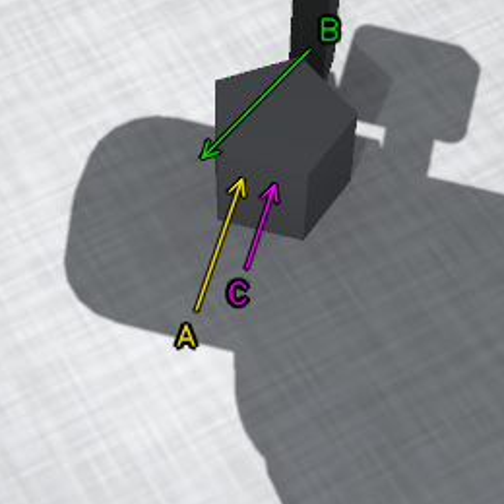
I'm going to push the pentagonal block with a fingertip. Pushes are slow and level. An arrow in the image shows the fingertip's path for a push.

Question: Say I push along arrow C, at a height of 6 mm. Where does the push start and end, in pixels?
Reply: From (246, 267) to (274, 184)

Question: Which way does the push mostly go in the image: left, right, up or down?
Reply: up

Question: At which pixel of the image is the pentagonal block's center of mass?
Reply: (278, 149)

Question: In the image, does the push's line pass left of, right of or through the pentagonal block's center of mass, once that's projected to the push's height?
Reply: Through it

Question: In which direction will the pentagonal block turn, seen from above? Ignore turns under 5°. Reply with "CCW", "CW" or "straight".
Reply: straight
